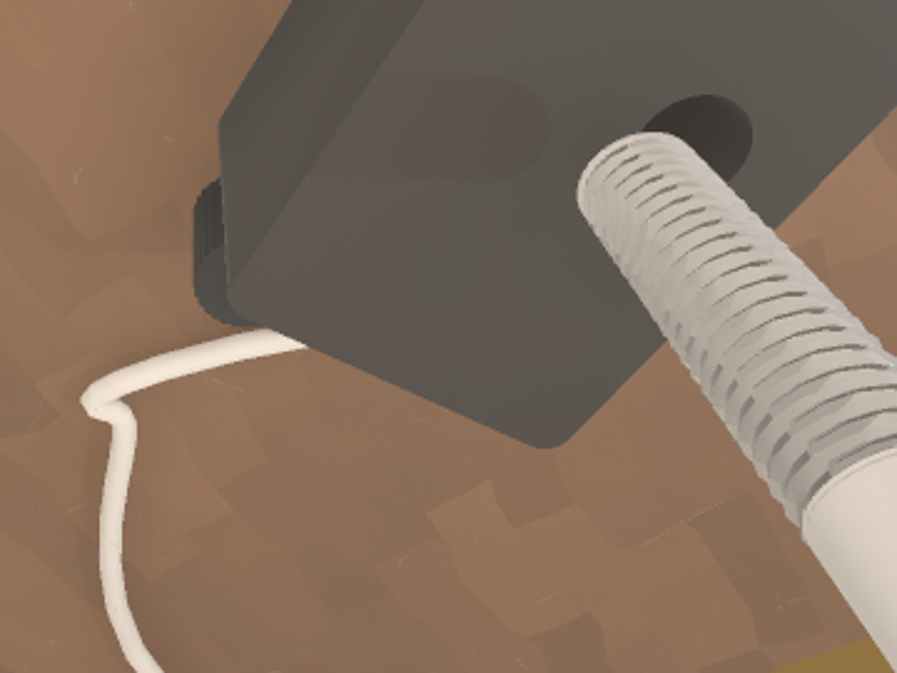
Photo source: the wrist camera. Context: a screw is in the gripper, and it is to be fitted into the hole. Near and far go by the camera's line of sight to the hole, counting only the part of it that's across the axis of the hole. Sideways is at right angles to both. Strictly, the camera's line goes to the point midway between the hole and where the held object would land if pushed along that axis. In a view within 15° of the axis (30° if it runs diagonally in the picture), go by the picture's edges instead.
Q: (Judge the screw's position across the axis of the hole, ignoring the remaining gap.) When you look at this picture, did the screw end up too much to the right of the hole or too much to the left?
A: left

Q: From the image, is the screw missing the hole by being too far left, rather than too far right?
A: Yes

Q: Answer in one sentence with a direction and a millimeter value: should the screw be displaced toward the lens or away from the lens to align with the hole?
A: It should be displaced 10.6 mm away from the lens.

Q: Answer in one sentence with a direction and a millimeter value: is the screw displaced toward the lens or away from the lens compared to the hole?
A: It is displaced 10.6 mm toward the lens.

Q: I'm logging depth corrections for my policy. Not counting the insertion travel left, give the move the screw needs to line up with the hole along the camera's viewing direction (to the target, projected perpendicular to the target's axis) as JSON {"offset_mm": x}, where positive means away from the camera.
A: {"offset_mm": 10.6}

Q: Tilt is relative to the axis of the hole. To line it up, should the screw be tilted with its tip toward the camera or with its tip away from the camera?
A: Tilt it 4° with its tip away from the camera.

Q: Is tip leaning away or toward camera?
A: toward
